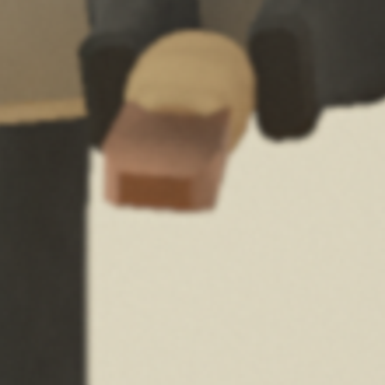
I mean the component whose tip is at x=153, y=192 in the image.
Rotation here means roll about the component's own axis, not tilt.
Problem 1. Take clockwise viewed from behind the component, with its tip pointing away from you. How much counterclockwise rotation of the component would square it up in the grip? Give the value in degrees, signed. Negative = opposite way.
-10

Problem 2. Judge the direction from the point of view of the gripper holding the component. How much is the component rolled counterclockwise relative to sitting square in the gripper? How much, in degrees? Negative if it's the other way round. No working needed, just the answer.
10
